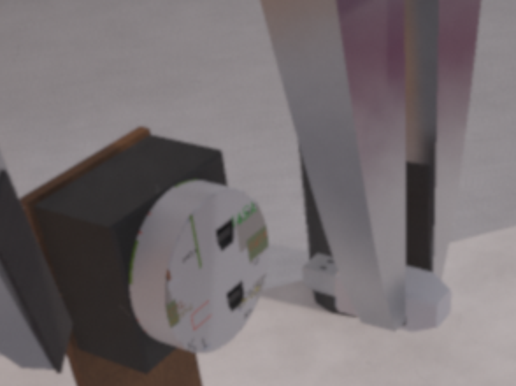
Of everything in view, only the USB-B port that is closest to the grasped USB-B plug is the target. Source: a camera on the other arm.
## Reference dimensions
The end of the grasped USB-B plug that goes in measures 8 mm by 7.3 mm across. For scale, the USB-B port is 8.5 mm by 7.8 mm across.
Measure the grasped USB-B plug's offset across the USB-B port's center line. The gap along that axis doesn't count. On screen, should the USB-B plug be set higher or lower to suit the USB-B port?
higher
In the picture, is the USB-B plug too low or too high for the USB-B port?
It's too low in the picture.
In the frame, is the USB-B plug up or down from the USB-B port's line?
It's down from the line in the frame.
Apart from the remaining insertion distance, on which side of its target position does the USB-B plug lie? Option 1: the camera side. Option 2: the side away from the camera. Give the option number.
1
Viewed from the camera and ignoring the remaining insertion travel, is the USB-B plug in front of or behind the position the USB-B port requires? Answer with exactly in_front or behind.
in_front
